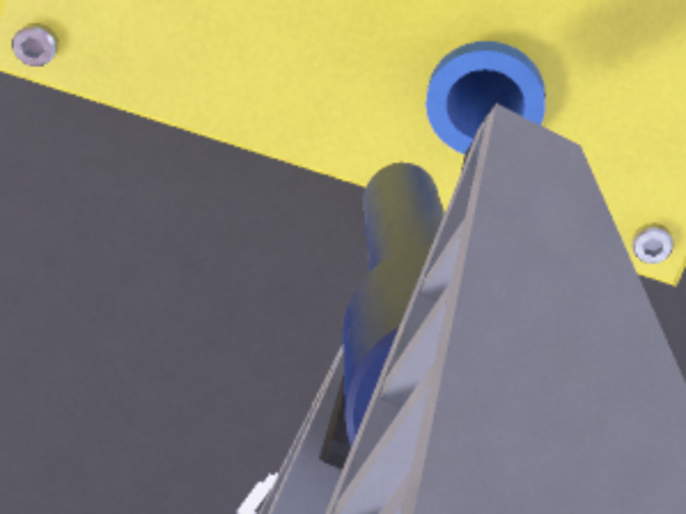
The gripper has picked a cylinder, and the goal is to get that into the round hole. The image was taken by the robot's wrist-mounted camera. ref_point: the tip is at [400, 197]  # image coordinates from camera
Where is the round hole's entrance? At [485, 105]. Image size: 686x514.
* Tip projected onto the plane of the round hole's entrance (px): [414, 129]
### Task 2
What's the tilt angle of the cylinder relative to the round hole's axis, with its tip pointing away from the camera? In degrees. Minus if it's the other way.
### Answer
17
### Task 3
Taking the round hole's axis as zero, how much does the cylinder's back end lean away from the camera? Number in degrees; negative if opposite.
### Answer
-17
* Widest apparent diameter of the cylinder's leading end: 62 px
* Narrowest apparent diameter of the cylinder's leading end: 58 px
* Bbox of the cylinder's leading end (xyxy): [370, 167, 430, 227]
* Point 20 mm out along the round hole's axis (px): [476, 192]
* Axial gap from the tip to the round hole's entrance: 15.5 mm
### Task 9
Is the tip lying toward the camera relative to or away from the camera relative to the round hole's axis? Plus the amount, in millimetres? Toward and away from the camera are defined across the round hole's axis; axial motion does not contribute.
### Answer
4.4 mm away
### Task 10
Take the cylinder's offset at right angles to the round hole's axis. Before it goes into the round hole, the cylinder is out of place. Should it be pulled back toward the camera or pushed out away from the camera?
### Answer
Pulled back
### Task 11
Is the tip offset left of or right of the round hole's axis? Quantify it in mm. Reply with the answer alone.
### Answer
7.7 mm left
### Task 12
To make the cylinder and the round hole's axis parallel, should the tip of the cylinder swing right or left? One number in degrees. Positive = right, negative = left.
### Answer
7
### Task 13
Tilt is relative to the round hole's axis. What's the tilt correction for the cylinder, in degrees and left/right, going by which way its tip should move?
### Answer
7° right
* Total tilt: 18°
